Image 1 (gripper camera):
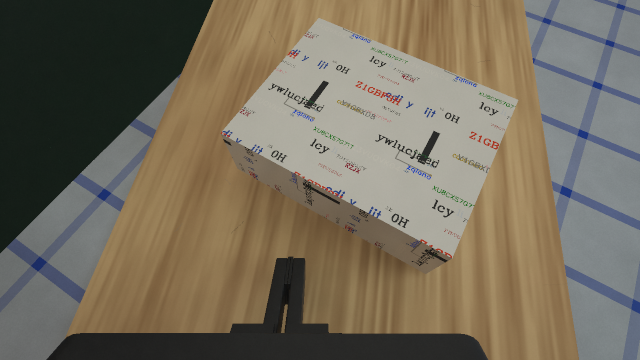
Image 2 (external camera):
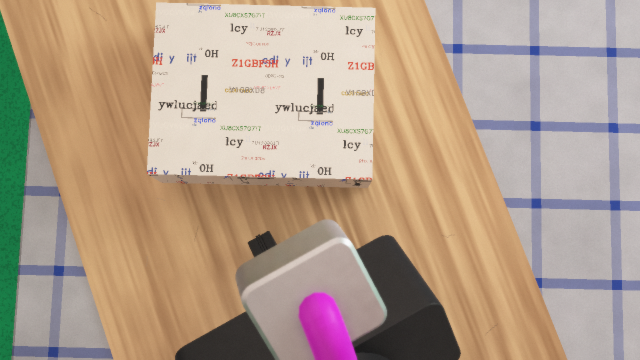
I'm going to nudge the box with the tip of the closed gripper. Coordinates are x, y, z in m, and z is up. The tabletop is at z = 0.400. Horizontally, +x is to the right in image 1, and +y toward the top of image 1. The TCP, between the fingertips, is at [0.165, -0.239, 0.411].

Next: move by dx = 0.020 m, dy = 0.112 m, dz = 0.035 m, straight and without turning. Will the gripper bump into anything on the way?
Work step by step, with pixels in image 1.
Path of the gripper's tip: [291, 266] to [327, 59]
Height above the table: 0.011 m to 0.046 m
After 0.034 m, a finger hits the box at [315, 194].
Answer: Yes
